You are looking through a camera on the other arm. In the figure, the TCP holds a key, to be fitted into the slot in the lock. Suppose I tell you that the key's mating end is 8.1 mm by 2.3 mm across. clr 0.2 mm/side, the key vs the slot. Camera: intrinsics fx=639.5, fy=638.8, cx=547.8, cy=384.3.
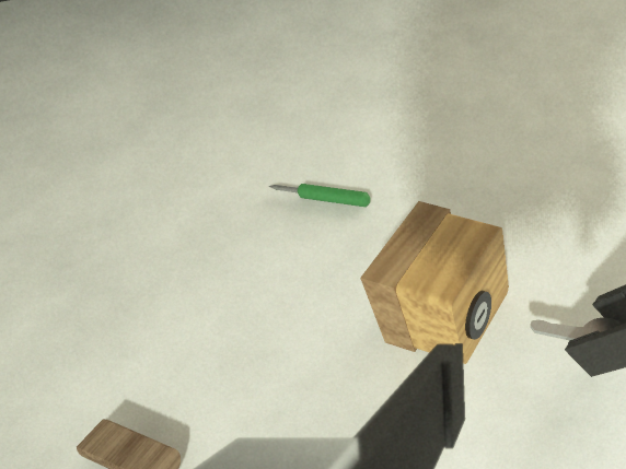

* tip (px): (530, 324)
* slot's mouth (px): (480, 315)
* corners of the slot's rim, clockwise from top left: (484, 307), (484, 311), (477, 323), (476, 320)
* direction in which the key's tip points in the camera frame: [-0.97, -0.21, 0.15]
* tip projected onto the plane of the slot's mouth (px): (484, 310)
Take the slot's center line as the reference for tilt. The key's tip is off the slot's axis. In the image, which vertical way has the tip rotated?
Down
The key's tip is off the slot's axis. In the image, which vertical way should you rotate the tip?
Up
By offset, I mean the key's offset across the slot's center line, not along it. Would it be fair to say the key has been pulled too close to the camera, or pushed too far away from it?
pushed
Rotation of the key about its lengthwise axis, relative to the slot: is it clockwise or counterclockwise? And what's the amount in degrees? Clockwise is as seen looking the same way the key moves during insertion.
Can't tell exactly from this view: somewhere between 8° clockwise and 23° counterclockwise. A closer look or another angle would help.
